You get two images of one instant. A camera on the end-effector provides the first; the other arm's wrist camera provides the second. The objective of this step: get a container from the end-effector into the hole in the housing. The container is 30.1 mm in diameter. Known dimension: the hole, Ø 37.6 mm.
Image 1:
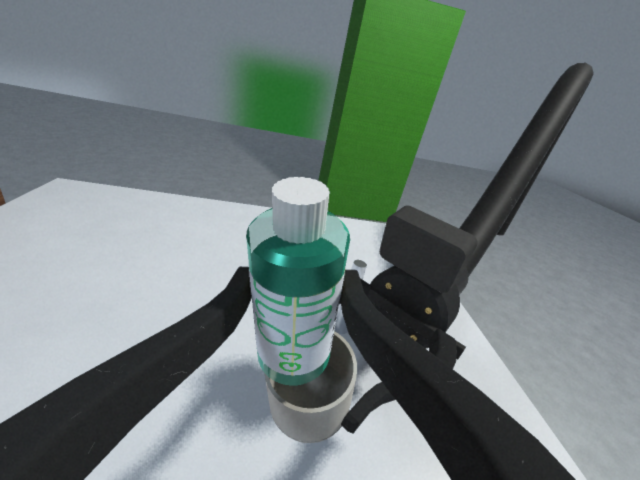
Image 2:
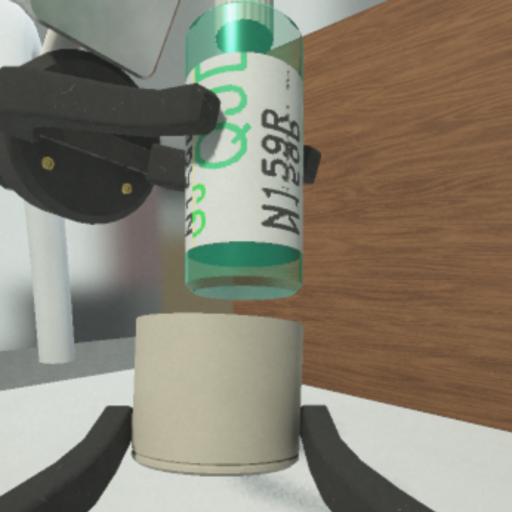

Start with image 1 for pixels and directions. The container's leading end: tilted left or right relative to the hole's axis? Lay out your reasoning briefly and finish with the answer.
Leading end at (293, 352)
50 mm back along its center line: (297, 265)
If it were straight, that would be at (290, 265)
The difference has a component of 7.2 px right
At about 3.16 px/mm, that's 7.2 / 3.16 = 2.3 mm
Its rear end leans asin(2.3 / 50) = 3° that way, so its leading end points left
=> left

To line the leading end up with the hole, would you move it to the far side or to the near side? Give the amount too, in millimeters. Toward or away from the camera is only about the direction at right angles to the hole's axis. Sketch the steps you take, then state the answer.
Image 1: leading end at (293, 352), hole at (310, 363)
Image 2: leading end at (244, 293), hole at (221, 323)
Let g be the gap along the axis, d the offset away from image 1's camera, and s the offset to the right in image 1
s ≈ -7.3 mm
In image 1 it looks 4.2 mm out along the axis: 0.49 g + 0.87 d + 0.04 s = 4.2
In image 2 it looks 8.1 mm out along the axis: 1.0 g + 0.07 d + 0.07 s = 8.1
Solving: g = 8.6 mm, d = 0.3 mm
=> 0.3 mm to the near side

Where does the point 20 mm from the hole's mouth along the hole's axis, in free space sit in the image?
(311, 336)

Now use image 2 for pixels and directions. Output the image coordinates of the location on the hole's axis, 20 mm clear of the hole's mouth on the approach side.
(223, 243)

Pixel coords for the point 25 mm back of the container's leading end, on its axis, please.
(244, 196)

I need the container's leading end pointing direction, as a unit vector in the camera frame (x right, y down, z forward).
[0.00, 1.00, 0.02]

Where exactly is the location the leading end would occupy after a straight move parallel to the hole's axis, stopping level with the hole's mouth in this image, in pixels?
(242, 326)

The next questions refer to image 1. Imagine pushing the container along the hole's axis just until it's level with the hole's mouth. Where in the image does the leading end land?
(294, 363)
